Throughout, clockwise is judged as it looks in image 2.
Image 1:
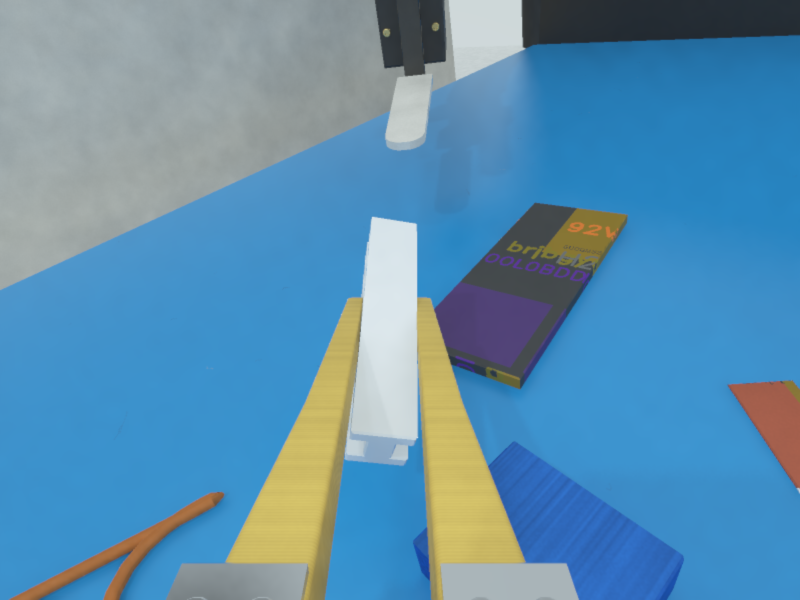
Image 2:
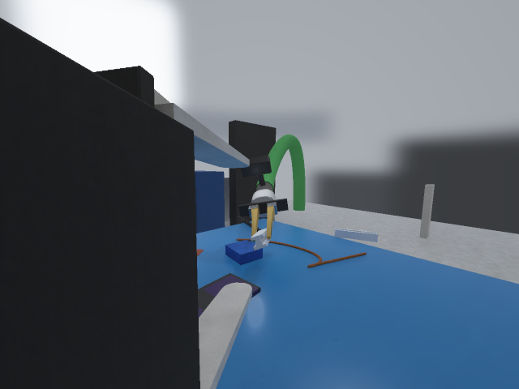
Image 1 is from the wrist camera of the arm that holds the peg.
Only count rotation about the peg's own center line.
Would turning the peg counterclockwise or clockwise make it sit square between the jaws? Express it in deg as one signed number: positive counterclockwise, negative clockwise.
-10

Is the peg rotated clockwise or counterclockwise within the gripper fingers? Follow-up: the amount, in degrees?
Counterclockwise, 10°
